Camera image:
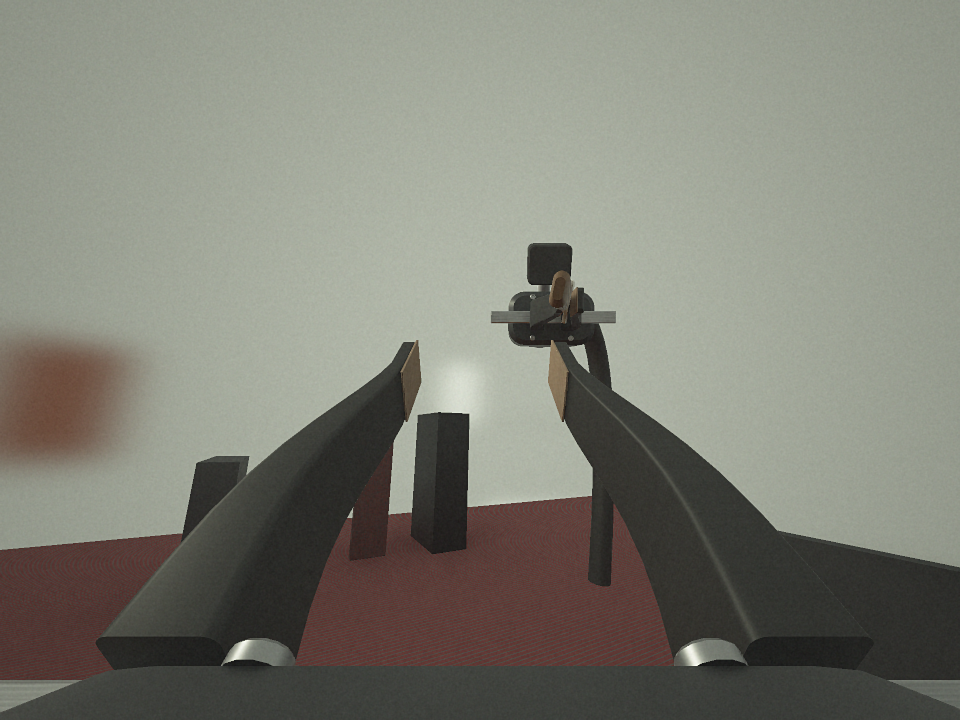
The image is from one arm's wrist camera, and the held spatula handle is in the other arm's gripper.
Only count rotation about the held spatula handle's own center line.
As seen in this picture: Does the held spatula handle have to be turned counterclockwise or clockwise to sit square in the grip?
counterclockwise

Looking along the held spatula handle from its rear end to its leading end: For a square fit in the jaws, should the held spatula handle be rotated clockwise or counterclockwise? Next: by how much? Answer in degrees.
11° clockwise

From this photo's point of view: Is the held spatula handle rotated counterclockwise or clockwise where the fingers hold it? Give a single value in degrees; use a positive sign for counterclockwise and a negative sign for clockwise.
-11

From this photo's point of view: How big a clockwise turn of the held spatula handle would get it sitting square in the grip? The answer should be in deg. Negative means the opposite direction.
-11
